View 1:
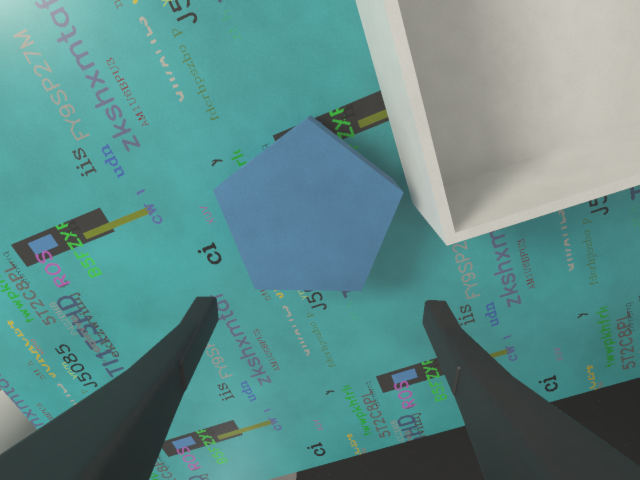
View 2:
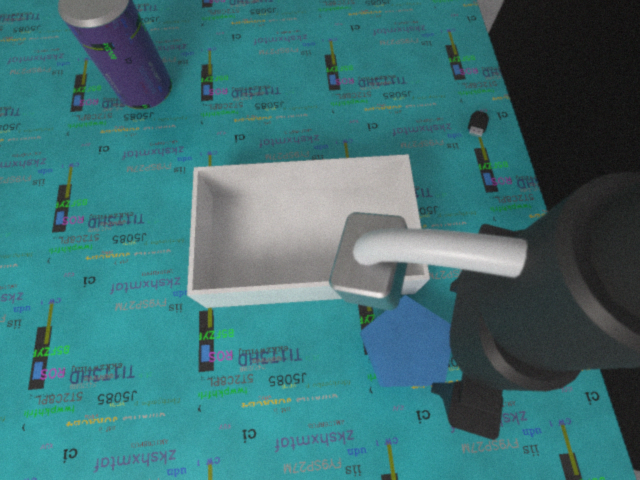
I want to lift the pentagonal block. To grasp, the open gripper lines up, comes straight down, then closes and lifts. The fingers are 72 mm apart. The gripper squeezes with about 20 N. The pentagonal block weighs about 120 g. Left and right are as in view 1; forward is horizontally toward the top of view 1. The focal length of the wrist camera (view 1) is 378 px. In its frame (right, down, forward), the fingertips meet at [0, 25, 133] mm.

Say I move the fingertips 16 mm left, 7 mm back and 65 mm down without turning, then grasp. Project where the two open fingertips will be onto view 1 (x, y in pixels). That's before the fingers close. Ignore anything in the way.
[220, 254] and [359, 256]

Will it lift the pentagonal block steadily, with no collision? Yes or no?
No

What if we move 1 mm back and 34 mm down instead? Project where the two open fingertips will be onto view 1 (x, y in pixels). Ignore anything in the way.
[238, 269] and [403, 271]

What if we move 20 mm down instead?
[231, 282] and [410, 284]
